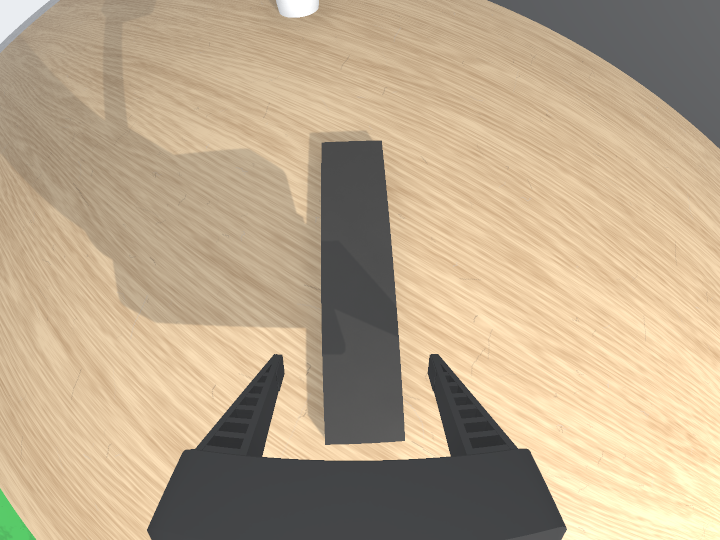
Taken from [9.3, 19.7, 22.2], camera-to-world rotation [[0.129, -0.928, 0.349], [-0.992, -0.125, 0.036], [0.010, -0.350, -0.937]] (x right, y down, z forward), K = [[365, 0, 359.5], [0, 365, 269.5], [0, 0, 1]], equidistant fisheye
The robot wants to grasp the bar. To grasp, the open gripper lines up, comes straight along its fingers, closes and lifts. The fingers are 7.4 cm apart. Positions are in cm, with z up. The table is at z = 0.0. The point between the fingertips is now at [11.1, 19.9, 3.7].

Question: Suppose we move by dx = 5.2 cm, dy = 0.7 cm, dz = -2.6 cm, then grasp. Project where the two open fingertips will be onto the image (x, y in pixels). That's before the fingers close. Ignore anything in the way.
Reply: [296, 283] and [416, 283]

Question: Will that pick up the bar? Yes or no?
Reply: Yes

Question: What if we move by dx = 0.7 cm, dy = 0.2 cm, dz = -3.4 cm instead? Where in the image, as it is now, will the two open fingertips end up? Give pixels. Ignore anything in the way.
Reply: [293, 358] and [416, 358]

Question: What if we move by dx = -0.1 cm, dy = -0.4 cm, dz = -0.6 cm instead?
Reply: [293, 368] and [434, 367]
